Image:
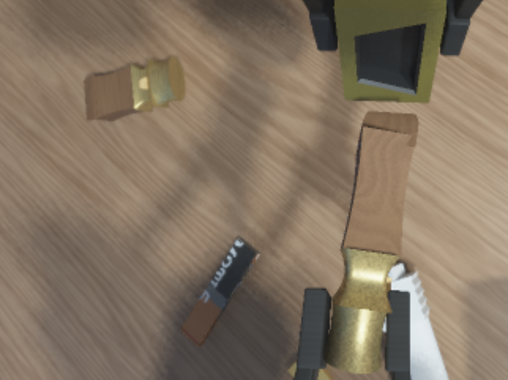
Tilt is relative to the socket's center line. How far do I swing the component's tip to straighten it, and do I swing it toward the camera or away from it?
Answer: 11.3°, away from the camera
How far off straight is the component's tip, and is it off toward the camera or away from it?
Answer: 11.3°, toward the camera
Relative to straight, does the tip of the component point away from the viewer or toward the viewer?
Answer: toward
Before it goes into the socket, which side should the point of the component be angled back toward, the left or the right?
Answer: It should be angled back toward the left.
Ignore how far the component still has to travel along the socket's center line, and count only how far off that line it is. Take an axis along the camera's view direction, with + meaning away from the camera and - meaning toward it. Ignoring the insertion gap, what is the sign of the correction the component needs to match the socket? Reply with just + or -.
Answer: -
